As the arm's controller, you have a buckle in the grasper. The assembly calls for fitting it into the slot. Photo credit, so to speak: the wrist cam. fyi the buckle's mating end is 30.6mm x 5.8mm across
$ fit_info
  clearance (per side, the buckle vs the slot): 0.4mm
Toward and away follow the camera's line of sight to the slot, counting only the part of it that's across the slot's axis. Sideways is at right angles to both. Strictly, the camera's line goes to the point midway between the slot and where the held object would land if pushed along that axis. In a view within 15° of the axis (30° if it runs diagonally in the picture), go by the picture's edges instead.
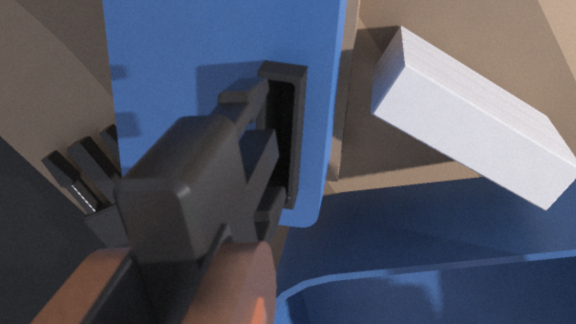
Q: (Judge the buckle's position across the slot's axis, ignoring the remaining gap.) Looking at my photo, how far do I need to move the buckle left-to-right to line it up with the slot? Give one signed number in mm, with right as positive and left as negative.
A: +3 mm
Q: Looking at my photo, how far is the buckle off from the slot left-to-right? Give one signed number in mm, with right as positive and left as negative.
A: -3 mm
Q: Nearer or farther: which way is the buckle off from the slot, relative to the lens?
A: Nearer
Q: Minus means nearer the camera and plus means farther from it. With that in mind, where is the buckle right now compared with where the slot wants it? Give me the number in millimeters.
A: -5 mm
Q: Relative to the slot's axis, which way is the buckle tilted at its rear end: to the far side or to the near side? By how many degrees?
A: Near side, 1 degree
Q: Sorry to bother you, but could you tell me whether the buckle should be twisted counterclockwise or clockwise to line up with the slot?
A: Clockwise
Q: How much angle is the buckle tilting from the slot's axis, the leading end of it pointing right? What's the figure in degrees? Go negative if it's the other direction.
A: 1
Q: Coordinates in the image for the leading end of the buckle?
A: [263, 141]
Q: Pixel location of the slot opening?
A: [276, 146]
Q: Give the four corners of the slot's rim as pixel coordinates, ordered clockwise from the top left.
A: [263, 78], [295, 83], [287, 205], [259, 201]
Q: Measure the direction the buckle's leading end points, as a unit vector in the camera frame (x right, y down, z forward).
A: [-0.01, -0.43, 0.90]
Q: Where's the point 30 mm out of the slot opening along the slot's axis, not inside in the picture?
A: [241, 229]
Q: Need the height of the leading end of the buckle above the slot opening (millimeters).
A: 9 mm
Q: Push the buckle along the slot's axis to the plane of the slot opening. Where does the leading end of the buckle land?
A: [271, 123]
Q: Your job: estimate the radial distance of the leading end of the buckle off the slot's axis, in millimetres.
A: 6 mm
